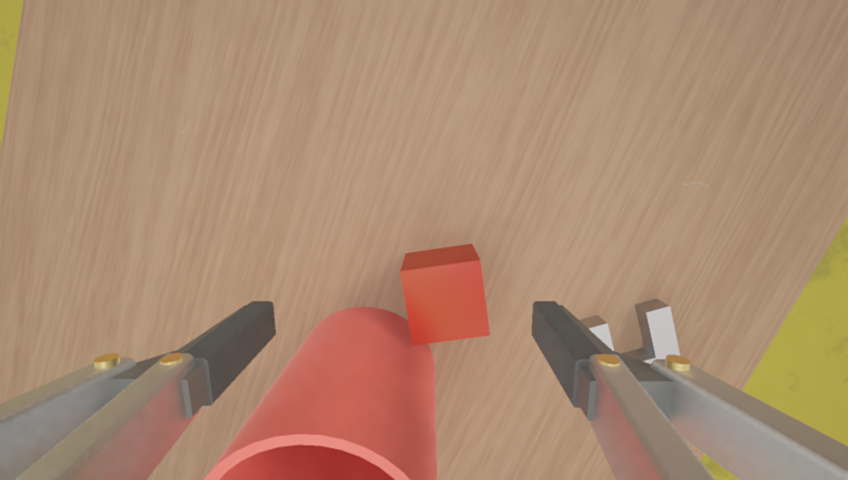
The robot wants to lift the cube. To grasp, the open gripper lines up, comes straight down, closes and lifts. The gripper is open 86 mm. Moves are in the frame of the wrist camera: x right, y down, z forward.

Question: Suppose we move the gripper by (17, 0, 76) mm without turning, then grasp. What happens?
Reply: It's held firmly, and lifts cleanly.

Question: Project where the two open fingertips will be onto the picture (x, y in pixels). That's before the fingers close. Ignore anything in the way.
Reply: (361, 289) and (522, 289)

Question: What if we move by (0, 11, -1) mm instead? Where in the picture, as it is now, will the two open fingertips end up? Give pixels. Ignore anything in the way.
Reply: (274, 352) and (532, 352)

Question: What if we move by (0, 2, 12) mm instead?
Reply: (288, 318) and (522, 318)

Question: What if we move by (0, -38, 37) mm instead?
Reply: (308, 212) and (507, 211)

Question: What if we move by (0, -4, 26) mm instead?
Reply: (300, 294) and (513, 294)
